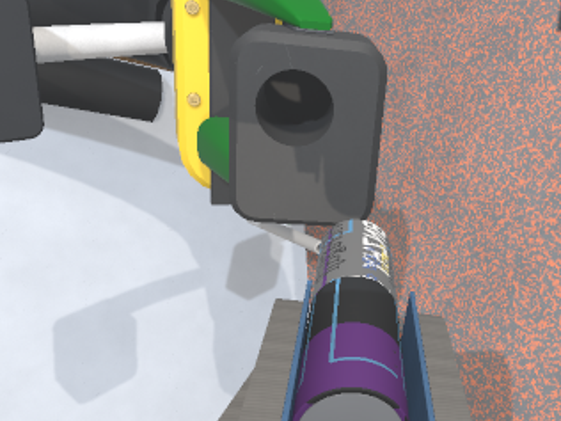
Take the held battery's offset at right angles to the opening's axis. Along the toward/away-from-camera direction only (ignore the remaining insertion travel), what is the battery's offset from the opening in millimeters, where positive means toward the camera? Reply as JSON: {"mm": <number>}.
{"mm": -23.7}

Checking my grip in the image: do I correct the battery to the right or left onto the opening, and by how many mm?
Left, 12.8 mm

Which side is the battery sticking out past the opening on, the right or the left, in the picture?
right

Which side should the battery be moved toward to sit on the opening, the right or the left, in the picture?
left

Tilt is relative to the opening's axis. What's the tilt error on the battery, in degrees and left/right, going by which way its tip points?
3° right
